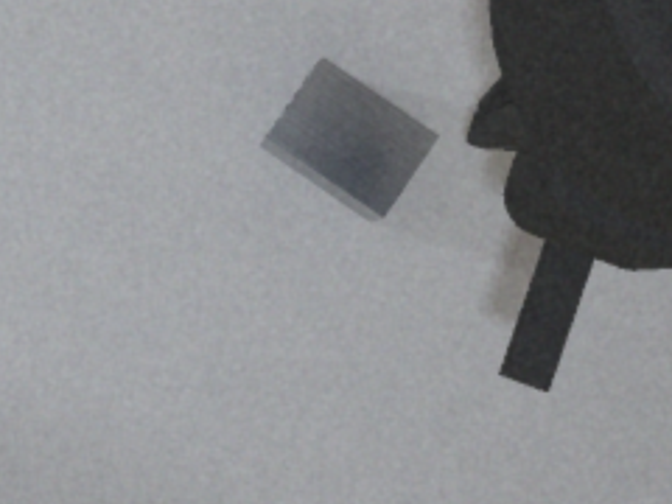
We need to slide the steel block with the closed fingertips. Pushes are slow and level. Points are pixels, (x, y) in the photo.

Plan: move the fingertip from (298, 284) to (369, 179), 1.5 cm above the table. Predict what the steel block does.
It slides, and turns counterclockwise by about 30° (seen from above).
